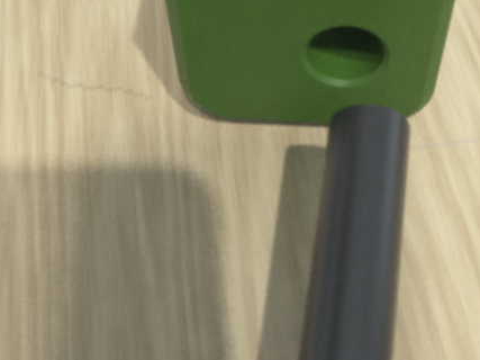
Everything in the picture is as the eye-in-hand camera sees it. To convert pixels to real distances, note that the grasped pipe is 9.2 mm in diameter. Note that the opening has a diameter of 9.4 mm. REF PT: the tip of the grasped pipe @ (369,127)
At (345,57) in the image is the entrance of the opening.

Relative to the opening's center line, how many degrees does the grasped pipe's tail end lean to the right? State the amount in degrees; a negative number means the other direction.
-5

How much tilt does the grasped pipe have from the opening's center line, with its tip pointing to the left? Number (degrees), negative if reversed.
-5

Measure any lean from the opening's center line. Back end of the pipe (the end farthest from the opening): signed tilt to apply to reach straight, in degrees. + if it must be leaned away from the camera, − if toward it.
-5°

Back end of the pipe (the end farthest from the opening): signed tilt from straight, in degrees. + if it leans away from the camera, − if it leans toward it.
5°

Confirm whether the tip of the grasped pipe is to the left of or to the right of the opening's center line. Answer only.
right

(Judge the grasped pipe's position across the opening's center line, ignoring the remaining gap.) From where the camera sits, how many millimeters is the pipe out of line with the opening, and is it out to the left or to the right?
2.9 mm, to the right

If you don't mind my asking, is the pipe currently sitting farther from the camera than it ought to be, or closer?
closer

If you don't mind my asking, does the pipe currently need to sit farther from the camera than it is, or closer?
farther

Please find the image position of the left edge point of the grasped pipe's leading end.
(329,124)

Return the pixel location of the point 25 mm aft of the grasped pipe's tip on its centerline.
(346,342)

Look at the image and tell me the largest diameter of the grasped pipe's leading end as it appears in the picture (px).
82 px

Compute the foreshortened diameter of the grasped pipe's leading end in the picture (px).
45 px

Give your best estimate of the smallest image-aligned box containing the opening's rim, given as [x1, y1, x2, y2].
[306, 29, 384, 83]

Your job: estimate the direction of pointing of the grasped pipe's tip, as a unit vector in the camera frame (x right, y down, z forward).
[0.13, -0.88, 0.46]

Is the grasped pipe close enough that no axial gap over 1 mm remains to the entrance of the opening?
no

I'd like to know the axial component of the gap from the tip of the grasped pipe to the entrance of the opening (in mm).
11.2 mm

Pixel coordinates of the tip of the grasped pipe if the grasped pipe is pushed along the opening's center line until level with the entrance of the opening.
(369,53)

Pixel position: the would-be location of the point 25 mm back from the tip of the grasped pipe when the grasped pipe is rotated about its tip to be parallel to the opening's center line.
(369,336)

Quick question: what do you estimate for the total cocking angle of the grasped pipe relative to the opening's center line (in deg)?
7 deg
